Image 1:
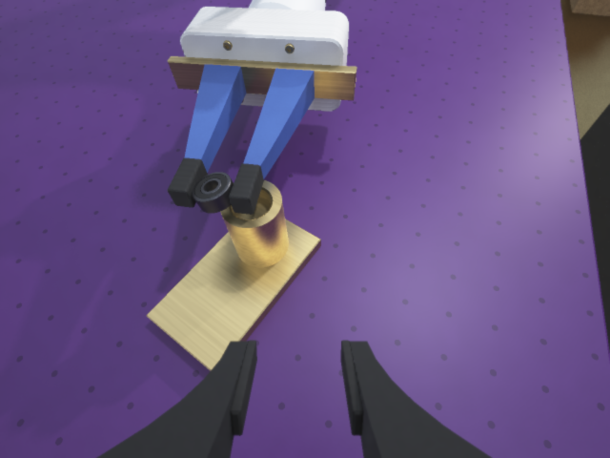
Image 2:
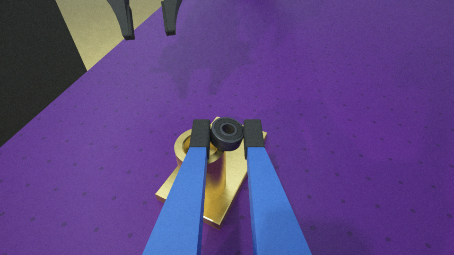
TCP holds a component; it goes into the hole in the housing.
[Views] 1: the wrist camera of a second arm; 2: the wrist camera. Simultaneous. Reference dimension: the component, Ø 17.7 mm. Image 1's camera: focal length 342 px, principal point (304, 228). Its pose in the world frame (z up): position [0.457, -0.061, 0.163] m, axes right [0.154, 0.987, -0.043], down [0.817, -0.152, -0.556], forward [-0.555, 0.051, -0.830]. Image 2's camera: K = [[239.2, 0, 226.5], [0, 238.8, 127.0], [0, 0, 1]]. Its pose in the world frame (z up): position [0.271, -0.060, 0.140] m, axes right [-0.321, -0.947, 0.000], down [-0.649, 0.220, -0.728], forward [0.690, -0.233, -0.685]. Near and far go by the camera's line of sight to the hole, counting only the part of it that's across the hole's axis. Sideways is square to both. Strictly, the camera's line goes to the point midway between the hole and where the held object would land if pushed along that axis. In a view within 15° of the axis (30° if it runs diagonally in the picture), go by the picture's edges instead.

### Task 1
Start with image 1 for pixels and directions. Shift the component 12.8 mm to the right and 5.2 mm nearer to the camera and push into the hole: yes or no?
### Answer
No. Swing the component's top 9° to the right and 10° nearer to the camera, pivoting on its bottom. Then make that move, and push it straight in.
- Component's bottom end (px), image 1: (218, 198)
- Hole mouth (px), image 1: (250, 202)
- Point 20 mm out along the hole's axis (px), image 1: (242, 170)
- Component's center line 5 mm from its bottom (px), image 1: (213, 190)
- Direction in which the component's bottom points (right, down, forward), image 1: [0.24, 0.62, 0.74]
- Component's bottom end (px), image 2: (225, 138)
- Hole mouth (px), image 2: (200, 144)
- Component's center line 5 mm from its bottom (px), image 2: (227, 132)
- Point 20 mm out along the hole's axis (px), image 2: (197, 116)
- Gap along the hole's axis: 3.1 mm
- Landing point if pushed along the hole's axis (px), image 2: (225, 142)
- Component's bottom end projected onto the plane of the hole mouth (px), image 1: (220, 202)
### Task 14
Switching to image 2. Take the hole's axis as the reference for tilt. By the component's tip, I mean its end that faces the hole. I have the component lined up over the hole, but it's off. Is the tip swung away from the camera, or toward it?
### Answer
Away from the camera.
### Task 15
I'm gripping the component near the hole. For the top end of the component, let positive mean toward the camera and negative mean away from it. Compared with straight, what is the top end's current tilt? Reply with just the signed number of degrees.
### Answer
5
